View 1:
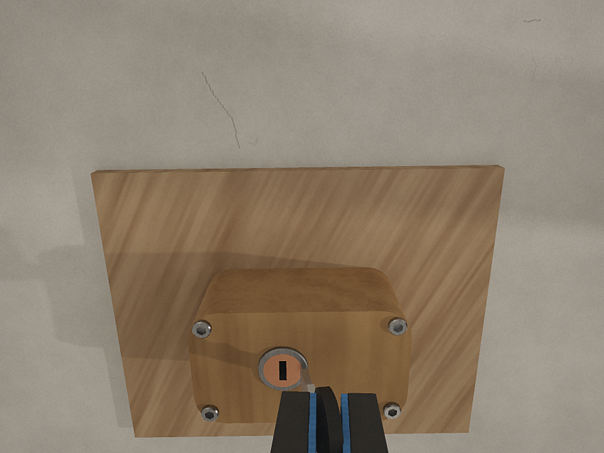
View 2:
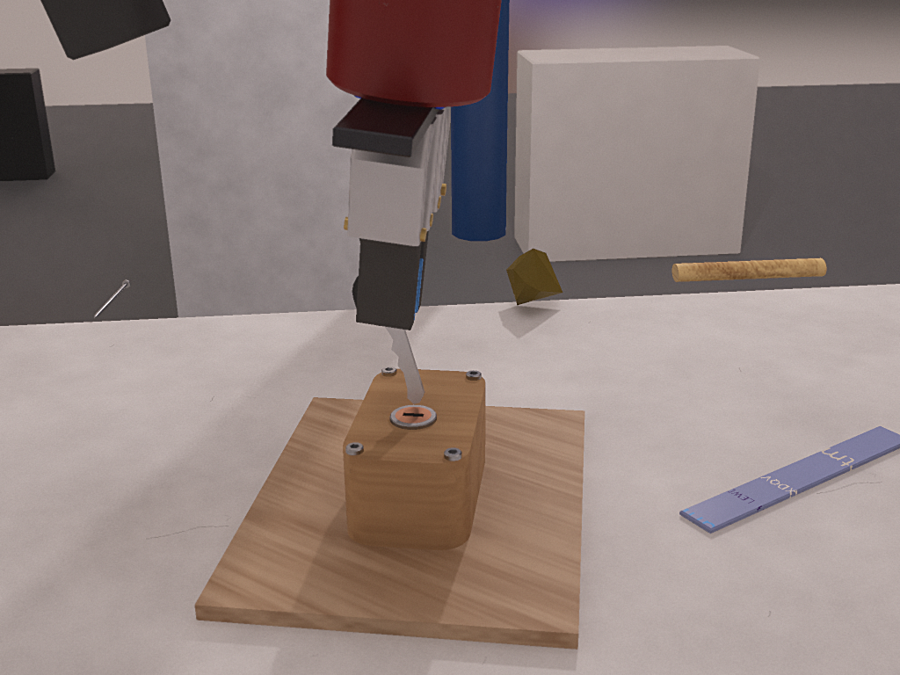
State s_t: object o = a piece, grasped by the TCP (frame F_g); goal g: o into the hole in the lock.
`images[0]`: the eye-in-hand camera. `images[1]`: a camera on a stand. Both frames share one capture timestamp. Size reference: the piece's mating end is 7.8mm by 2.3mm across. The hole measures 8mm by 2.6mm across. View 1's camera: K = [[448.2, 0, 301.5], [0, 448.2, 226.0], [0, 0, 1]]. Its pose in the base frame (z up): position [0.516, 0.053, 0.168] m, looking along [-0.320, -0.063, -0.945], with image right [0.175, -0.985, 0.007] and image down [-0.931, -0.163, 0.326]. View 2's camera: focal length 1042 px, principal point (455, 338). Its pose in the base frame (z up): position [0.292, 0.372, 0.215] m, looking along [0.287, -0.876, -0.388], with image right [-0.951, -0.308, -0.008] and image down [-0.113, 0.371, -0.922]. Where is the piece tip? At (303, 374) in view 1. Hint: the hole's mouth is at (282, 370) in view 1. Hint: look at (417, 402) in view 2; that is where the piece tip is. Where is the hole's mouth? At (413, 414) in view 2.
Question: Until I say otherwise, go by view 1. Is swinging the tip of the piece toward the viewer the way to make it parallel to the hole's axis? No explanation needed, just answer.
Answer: yes
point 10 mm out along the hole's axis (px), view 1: (281, 389)
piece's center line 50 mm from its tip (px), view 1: (332, 448)
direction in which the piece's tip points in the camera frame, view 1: [-0.14, -0.03, 0.99]
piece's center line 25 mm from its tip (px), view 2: (398, 341)
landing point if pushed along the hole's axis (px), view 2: (417, 406)
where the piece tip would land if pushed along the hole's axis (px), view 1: (303, 371)

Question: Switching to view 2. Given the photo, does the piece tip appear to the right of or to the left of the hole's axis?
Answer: right

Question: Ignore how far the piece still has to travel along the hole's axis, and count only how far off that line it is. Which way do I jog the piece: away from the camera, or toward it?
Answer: toward

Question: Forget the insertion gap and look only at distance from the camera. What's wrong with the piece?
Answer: Too far from the camera.

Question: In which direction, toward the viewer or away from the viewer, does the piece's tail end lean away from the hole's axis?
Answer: away

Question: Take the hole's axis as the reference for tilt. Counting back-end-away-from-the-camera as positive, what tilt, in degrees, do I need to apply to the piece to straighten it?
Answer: -11 degrees
